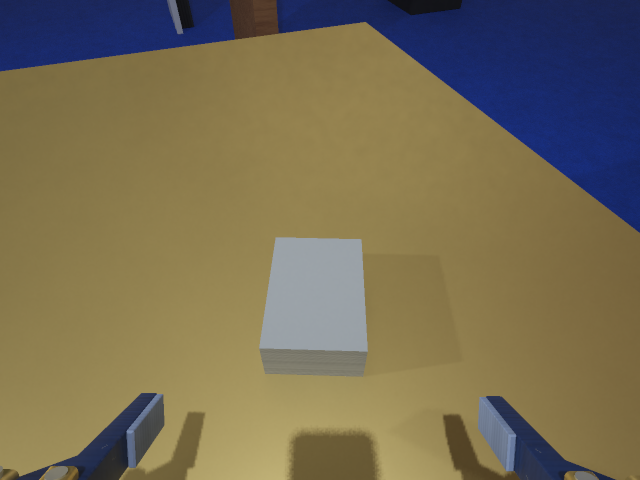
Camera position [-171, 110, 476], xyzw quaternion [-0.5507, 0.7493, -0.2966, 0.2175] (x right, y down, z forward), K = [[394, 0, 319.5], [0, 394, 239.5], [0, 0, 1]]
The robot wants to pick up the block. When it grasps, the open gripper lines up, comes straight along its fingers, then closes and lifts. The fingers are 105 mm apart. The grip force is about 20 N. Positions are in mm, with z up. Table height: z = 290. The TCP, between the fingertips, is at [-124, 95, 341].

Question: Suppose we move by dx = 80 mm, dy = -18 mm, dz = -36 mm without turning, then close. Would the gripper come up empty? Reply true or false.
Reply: false

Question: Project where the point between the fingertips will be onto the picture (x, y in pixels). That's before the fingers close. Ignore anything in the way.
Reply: [308, 280]

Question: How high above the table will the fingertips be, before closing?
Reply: 15 mm

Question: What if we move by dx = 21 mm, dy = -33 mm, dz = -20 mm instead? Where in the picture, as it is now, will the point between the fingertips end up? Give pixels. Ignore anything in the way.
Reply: [379, 355]

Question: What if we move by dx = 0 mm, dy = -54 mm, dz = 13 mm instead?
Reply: [473, 347]

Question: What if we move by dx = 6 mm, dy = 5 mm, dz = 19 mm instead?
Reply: [300, 374]
